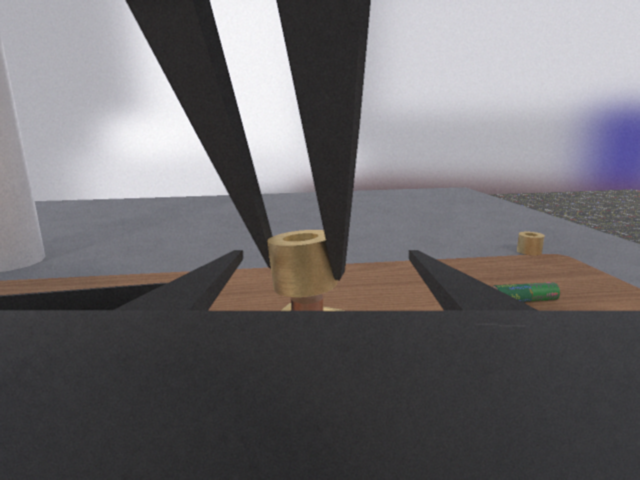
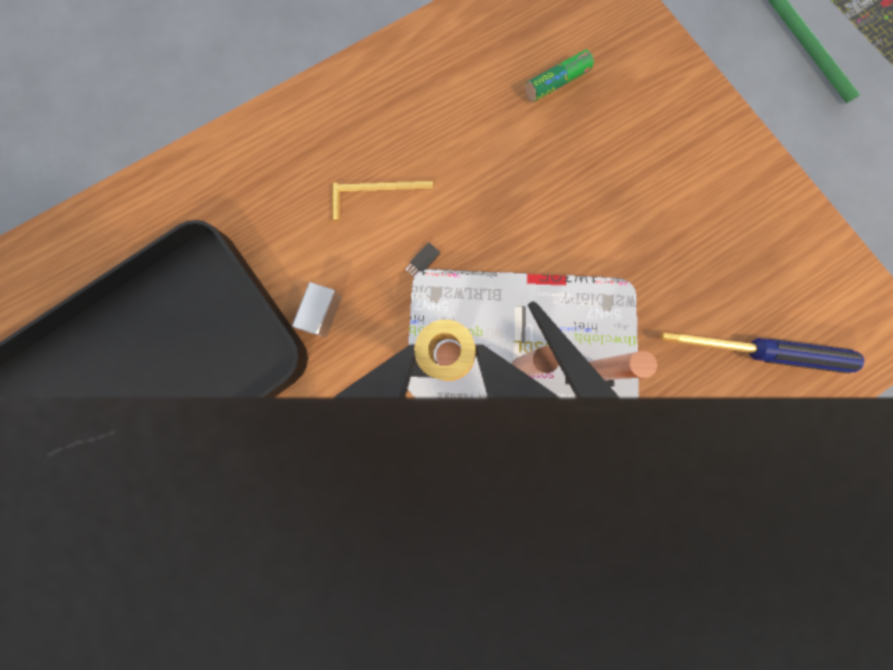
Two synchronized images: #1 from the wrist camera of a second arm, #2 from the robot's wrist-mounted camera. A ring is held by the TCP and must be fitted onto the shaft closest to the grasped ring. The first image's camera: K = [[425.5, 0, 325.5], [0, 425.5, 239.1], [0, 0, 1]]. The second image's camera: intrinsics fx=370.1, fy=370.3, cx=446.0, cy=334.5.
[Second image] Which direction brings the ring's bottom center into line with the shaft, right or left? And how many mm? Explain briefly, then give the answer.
Bottom at (448,354), shaft at (449,354)
Gap along the axis ≈ 4.7 mm
Pushed straight on, it lands at (448,354)
Its miss has a component of 0.9 px left
Scale that way ≈ 2.1 px/mm
Offset = 0.9 / 2.1 = 0.4 mm
Answer: right, 0.4 mm
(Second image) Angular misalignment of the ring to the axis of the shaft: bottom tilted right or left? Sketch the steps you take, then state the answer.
Bottom at (448,354)
10 mm back along its center line: (446,351)
If it were straight, that would be at (448,351)
The difference has a component of 2.1 px left
At about 2.29 px/mm, that's 2.1 / 2.29 = 0.9 mm
Its top leans asin(0.9 / 10) = 5° that way, so its bottom points right
Answer: right
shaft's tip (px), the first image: (306,297)
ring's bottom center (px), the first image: (305,285)
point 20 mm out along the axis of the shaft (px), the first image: (305,248)
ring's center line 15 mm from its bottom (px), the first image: (301,248)
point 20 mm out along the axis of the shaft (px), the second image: (449,350)
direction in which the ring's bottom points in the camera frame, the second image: [0.09, 0.15, 0.98]
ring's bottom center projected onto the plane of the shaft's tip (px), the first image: (305,296)
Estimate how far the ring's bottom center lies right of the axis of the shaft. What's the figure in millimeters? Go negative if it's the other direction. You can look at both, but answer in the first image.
-0.4
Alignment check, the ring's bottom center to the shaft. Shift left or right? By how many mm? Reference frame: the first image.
right, 0.4 mm
